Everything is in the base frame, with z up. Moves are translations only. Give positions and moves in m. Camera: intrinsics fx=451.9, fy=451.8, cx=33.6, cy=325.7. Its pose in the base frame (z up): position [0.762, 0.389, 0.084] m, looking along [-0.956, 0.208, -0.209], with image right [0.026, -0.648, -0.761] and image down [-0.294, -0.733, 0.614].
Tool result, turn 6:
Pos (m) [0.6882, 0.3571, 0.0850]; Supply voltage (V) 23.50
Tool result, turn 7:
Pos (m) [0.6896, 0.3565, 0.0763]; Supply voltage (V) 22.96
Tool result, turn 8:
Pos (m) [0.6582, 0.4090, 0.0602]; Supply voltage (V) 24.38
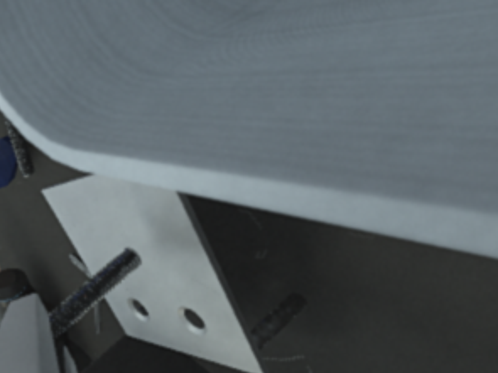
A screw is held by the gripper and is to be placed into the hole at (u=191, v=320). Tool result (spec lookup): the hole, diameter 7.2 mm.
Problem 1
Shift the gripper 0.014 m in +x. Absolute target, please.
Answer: [0.6722, 0.4090, 0.0602]
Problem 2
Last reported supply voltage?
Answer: 24.38 V
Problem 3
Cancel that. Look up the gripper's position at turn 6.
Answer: [0.6882, 0.3571, 0.0850]
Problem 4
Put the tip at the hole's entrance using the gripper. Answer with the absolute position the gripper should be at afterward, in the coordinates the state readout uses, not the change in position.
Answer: [0.6438, 0.3875, 0.0539]
